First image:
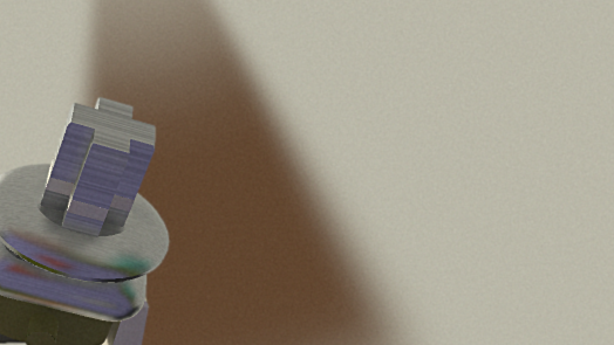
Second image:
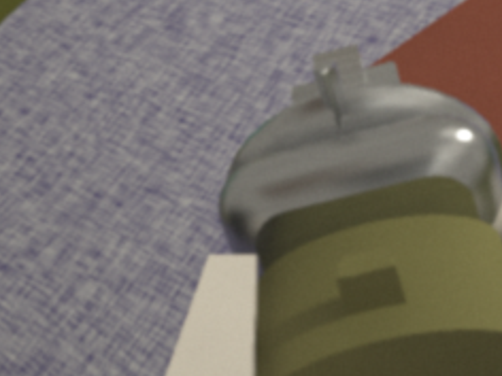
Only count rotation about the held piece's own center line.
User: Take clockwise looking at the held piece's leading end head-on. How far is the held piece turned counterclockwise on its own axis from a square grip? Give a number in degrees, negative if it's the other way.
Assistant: -16
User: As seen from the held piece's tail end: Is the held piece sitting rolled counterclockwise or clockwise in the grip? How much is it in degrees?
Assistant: Counterclockwise, 16°
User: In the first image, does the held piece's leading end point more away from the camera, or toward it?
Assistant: Toward
